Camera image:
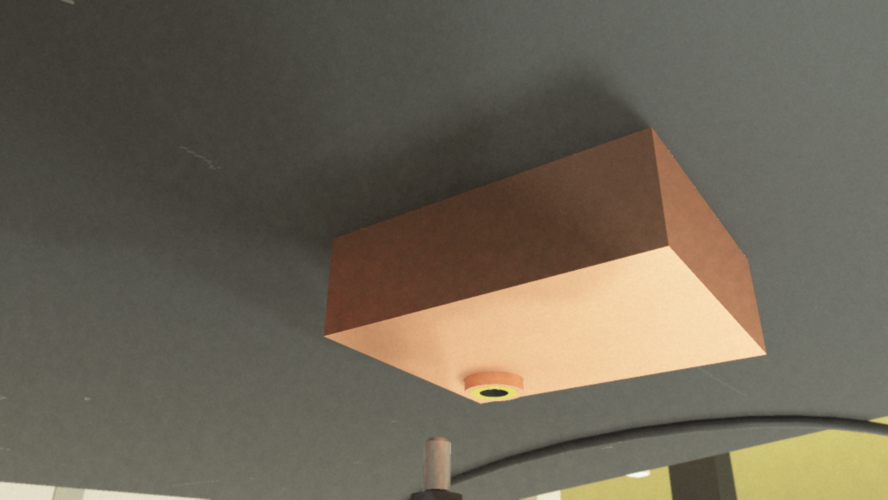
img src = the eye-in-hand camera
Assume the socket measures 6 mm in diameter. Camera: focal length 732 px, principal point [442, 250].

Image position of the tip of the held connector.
[437, 439]

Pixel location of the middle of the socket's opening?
[493, 392]

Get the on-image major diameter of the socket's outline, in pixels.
29

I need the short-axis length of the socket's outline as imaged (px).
8

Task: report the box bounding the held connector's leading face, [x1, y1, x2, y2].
[428, 437, 446, 441]

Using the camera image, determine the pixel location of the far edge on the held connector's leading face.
[437, 441]

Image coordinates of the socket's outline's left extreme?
[479, 392]

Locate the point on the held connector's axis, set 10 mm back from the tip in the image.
[436, 490]

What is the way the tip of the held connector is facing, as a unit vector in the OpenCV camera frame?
[0.01, -0.89, 0.46]

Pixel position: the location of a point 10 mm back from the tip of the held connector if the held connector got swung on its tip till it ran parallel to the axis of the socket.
[436, 490]

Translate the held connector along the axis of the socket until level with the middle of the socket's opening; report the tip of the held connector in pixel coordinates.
[438, 397]

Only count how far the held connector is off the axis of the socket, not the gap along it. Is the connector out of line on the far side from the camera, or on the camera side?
On the far side from the camera, 3.7 mm.

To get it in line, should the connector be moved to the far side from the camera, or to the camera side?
To the camera side, 3.7 mm.

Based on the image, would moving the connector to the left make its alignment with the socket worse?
Yes

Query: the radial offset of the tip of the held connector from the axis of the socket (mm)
12.2
